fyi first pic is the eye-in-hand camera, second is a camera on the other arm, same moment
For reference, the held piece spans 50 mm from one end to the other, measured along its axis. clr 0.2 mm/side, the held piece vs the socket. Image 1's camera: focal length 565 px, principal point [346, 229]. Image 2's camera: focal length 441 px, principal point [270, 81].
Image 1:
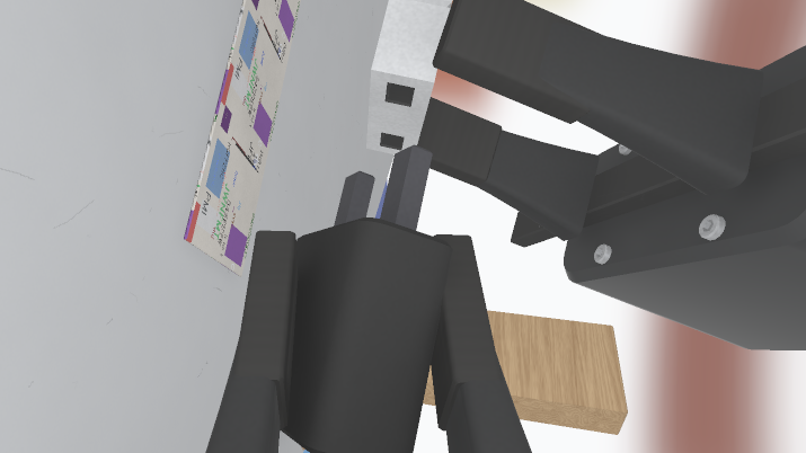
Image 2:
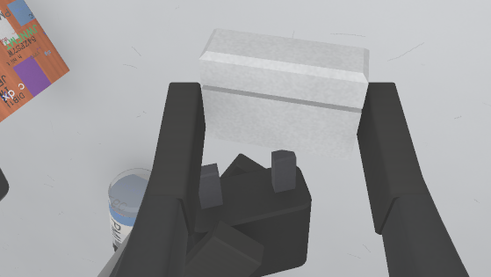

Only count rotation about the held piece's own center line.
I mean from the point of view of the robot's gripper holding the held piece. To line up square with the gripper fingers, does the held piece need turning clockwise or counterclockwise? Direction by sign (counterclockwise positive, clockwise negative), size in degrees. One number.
22
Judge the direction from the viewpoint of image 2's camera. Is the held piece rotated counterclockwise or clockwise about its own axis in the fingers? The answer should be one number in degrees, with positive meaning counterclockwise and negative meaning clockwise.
22
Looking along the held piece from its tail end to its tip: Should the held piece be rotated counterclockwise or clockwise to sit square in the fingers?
Counterclockwise
